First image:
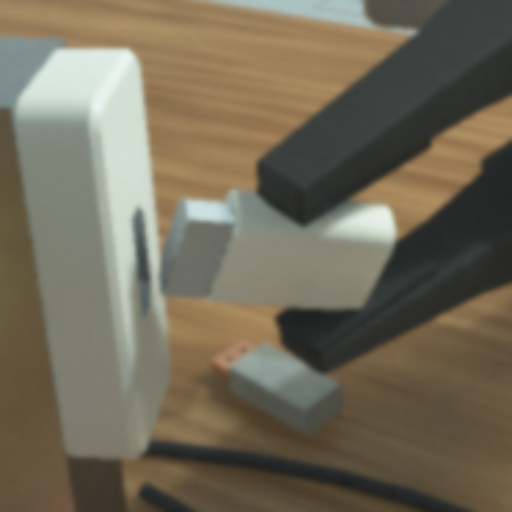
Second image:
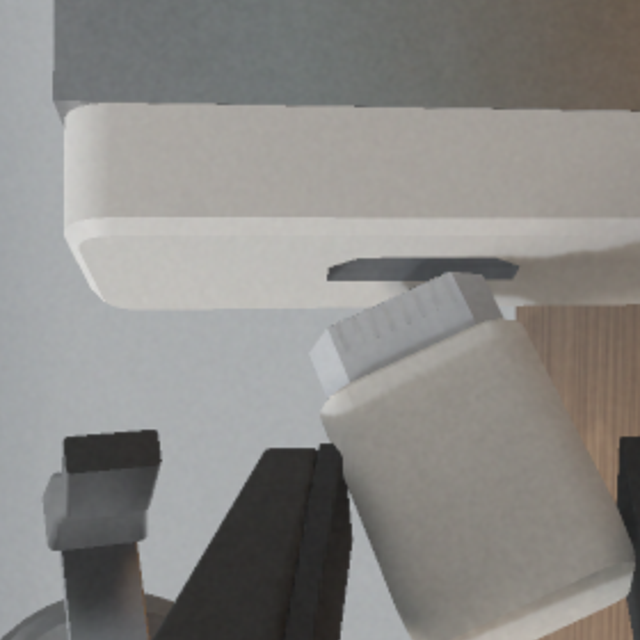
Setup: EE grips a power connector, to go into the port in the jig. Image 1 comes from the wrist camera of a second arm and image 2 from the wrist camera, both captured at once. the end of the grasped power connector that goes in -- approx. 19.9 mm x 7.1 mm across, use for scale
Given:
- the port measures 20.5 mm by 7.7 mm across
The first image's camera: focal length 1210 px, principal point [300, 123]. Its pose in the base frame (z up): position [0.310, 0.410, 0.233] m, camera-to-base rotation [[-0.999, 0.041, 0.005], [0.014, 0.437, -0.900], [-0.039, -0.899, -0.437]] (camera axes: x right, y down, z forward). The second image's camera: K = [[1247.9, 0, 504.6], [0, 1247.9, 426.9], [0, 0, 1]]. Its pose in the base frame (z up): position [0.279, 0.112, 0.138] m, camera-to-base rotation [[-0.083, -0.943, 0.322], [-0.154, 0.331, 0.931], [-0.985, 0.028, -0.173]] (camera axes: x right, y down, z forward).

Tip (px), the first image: [171, 242]
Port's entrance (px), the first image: [142, 259]
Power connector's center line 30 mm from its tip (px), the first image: [335, 255]
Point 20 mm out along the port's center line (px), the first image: [257, 263]
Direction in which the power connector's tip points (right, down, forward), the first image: [-0.94, -0.11, -0.33]
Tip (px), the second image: [396, 315]
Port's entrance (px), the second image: [424, 269]
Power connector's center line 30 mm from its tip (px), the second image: [506, 555]
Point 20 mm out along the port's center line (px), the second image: [433, 453]
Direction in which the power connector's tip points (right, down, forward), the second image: [-0.38, -0.79, 0.47]
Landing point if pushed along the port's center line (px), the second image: [394, 268]
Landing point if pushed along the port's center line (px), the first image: [141, 241]
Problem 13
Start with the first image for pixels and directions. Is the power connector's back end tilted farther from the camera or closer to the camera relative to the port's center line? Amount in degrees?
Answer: Farther, 27°
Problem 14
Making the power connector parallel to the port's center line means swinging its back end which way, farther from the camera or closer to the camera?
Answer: Closer
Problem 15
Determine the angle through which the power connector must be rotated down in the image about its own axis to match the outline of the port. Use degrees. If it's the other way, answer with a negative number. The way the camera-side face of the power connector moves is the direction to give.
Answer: -16
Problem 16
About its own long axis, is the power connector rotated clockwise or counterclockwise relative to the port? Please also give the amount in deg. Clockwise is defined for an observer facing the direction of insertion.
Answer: Counterclockwise, 16°
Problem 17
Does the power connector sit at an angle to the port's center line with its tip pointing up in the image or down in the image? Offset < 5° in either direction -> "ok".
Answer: ok
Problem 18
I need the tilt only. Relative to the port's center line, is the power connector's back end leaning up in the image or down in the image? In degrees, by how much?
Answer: Down, 2°
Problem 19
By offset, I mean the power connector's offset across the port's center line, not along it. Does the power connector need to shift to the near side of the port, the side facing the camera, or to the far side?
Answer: far
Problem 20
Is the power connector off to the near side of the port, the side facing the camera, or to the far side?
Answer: near
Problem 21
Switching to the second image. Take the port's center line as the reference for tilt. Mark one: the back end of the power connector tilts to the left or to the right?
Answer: right
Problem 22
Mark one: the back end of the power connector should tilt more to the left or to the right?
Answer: left
